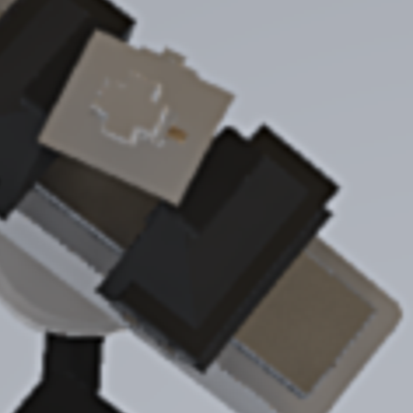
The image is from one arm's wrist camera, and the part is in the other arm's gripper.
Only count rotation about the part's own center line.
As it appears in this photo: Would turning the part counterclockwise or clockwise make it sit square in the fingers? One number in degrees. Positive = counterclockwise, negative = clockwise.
-13
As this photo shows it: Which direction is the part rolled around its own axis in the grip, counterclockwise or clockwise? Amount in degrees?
Counterclockwise, 13°
